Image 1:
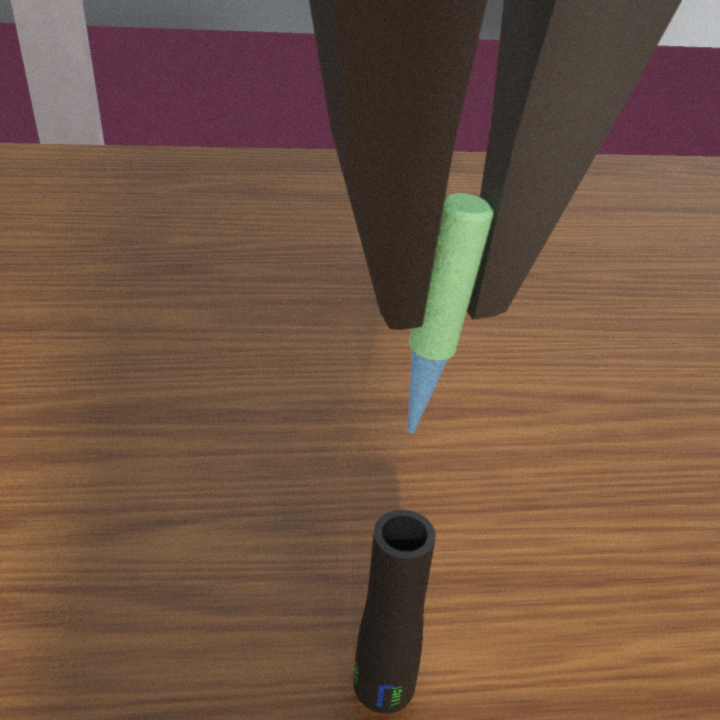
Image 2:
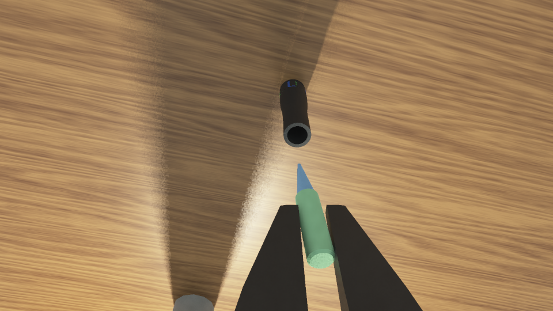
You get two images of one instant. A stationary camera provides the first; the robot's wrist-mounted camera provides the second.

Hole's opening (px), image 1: [404, 533]
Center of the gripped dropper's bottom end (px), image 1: [411, 430]
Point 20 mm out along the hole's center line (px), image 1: [411, 481]
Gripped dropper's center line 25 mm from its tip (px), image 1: [431, 349]
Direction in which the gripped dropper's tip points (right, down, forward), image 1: [-0.14, 0.78, 0.60]
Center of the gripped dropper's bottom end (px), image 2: [299, 164]
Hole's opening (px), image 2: [297, 135]
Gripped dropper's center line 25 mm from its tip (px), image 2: [306, 196]
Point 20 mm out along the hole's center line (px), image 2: [299, 152]
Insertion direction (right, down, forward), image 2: [0.00, -0.52, 0.86]
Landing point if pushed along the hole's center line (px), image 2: [295, 132]
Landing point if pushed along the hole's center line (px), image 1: [398, 528]

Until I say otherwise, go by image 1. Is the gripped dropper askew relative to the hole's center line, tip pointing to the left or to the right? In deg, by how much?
5° left

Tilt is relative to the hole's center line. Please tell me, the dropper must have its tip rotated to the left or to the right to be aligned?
To the right.

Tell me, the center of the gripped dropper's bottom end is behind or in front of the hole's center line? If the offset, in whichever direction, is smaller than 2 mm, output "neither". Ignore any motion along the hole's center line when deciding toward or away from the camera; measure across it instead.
neither

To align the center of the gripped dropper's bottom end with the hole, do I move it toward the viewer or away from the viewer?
Toward

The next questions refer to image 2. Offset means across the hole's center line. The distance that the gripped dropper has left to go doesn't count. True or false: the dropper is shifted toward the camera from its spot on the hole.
True

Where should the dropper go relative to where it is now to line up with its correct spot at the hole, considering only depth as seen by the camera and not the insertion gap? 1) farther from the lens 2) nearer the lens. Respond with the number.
1
